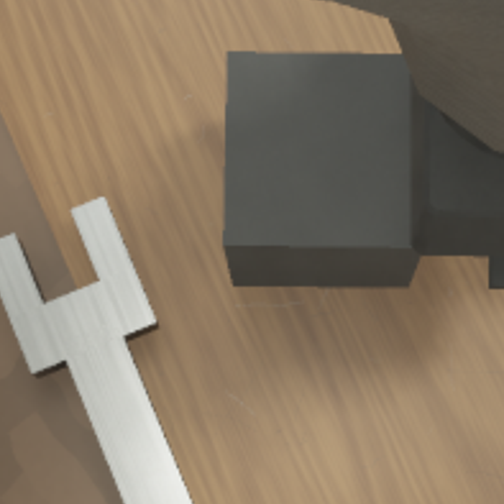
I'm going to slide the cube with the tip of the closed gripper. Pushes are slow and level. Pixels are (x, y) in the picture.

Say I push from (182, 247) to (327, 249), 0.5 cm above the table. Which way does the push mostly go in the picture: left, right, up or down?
right

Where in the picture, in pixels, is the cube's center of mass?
(323, 176)

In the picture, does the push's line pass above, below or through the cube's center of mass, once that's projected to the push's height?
Below it

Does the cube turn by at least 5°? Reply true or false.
true
